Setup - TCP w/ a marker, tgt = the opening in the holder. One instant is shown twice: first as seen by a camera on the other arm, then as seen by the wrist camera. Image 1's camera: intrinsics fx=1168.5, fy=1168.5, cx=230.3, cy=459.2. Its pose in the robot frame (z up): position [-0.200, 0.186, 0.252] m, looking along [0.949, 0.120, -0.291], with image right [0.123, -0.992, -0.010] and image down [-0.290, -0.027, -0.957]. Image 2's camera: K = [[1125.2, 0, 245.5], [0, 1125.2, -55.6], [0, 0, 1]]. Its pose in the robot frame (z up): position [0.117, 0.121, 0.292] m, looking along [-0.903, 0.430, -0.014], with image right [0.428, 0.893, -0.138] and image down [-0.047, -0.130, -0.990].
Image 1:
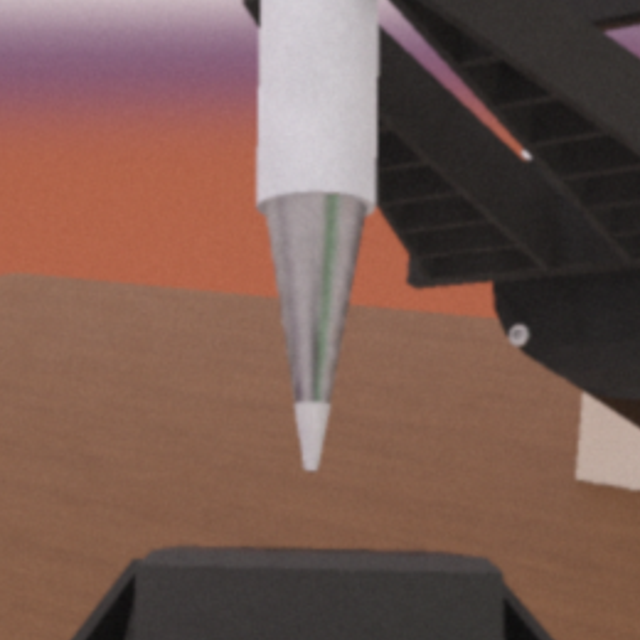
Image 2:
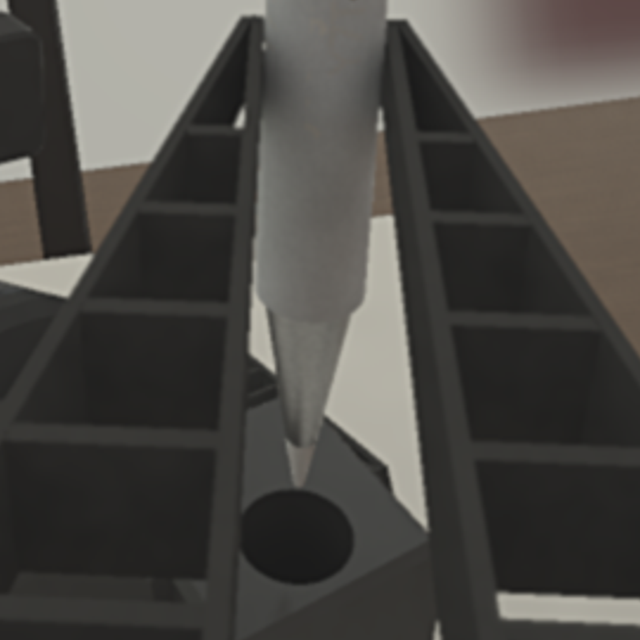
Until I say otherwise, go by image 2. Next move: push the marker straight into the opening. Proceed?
Yes. It's lined up and straight, so slide it straight in.
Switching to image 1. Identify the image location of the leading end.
[311, 470]
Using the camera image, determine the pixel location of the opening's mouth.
[309, 549]
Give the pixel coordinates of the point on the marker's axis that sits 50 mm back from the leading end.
[317, 115]
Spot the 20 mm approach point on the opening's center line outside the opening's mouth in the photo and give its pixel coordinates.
[311, 404]
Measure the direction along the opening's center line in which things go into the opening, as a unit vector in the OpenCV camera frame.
[-0.02, 1.00, -0.06]
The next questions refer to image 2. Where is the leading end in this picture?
[298, 482]
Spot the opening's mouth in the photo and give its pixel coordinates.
[295, 534]
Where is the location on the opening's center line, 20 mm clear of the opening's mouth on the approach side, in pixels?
[301, 436]
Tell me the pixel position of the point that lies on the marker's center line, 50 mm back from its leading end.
[314, 210]
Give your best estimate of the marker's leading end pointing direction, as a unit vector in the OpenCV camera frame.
[-0.03, 0.95, 0.32]
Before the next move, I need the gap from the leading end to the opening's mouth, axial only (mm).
10.9 mm
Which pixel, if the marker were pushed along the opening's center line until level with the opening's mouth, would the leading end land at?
[295, 535]
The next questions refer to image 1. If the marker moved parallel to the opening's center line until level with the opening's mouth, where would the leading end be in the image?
[309, 549]
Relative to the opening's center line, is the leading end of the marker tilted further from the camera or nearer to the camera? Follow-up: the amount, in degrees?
0°
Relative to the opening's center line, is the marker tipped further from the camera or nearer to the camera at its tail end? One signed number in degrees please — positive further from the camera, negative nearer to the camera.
0
